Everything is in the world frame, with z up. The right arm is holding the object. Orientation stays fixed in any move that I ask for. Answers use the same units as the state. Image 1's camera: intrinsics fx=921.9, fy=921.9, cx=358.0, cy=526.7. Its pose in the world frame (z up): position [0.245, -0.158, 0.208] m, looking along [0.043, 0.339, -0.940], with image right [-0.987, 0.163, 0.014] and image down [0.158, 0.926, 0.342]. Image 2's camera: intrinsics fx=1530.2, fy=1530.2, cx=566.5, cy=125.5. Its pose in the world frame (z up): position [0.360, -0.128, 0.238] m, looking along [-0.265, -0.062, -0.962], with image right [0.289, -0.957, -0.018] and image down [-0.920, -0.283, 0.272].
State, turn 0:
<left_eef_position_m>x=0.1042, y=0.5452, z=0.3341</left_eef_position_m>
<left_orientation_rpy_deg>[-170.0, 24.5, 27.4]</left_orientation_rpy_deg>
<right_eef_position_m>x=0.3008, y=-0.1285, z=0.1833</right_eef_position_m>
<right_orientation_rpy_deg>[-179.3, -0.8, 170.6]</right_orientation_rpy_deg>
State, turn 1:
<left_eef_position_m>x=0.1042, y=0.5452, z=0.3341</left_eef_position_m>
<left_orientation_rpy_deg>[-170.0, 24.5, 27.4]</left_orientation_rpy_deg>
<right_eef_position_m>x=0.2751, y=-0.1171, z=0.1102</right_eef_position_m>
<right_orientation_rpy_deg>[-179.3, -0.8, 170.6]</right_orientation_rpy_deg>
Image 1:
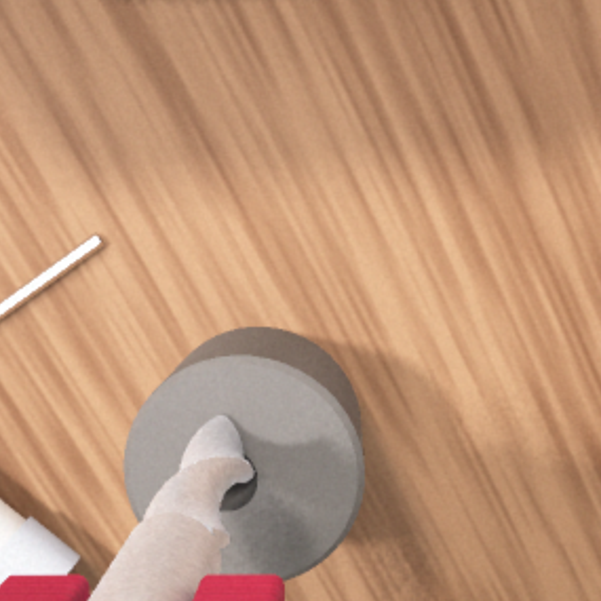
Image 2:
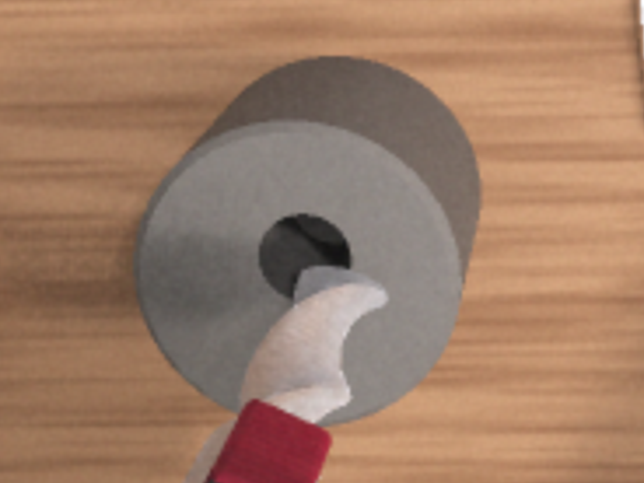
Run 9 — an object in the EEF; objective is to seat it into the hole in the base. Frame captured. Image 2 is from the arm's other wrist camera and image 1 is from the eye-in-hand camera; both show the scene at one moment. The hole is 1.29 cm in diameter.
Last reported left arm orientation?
[-170.0, 24.5, 27.4]
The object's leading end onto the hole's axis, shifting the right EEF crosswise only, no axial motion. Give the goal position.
x=0.2773, y=-0.1108, z=0.1102
